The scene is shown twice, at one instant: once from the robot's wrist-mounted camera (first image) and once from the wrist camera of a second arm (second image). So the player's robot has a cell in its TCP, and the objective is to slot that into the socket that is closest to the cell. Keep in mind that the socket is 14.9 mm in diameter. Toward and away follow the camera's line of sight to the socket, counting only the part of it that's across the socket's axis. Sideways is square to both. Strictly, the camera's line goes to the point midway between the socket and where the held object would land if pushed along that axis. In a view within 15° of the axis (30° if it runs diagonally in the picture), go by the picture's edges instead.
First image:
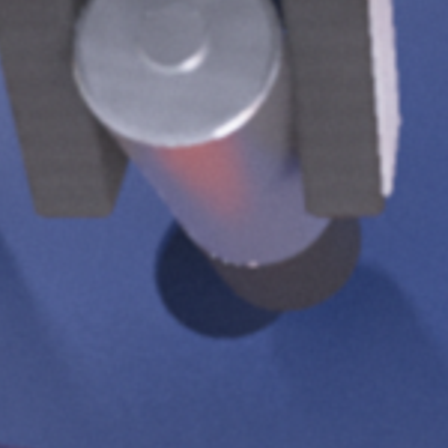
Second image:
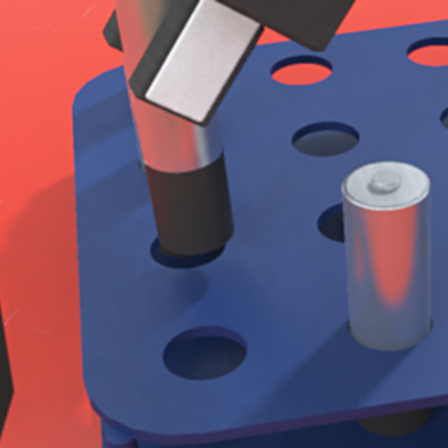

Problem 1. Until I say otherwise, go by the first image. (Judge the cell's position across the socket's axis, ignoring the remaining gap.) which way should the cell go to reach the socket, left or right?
left
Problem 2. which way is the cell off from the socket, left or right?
right
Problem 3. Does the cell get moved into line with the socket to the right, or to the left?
left
